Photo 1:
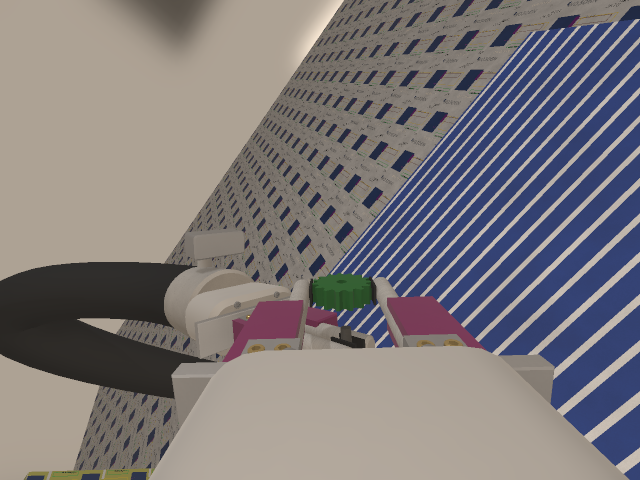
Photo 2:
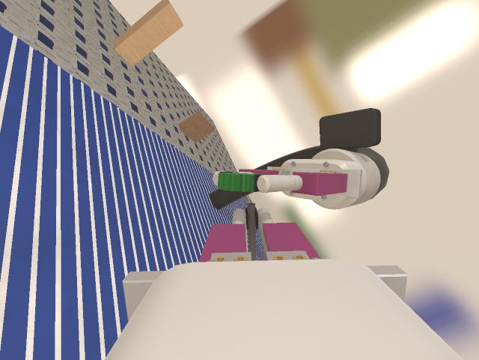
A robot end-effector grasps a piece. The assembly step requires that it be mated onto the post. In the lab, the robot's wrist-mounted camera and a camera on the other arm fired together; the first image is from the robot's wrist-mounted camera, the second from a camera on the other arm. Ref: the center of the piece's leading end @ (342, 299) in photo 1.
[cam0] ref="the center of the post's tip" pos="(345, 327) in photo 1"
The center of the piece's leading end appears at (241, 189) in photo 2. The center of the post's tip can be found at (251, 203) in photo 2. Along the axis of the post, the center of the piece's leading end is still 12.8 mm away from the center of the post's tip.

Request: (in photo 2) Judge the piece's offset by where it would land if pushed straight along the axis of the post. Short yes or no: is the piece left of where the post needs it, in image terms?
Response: Yes
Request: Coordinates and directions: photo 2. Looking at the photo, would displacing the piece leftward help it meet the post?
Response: No
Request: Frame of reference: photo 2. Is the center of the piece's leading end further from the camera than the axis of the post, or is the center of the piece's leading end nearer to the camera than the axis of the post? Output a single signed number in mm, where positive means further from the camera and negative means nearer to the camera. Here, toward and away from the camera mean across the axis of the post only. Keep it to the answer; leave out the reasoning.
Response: -7.0
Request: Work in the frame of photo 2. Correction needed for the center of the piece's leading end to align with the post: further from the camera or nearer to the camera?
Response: further
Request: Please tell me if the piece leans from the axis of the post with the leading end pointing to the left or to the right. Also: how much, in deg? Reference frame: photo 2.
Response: 4 degrees left
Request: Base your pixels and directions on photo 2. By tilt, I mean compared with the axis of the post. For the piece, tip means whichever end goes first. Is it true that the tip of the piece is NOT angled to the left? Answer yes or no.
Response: no
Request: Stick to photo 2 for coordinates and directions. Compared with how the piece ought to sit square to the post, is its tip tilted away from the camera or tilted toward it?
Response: Toward it
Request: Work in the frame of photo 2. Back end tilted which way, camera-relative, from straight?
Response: Away from the camera.
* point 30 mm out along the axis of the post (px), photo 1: (341, 271)
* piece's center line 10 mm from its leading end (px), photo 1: (341, 282)
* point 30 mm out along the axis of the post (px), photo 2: (250, 162)
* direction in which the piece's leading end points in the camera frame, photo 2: [-0.04, 1.00, 0.06]
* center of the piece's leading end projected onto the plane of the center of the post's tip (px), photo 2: (242, 207)
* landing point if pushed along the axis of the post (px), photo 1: (343, 321)
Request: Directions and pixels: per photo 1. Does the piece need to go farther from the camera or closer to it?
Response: Closer to the camera, by 9.4 mm.
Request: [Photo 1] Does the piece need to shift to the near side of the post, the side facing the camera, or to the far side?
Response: near
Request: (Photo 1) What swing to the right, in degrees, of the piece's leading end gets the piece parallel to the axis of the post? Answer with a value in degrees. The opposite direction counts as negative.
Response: 2
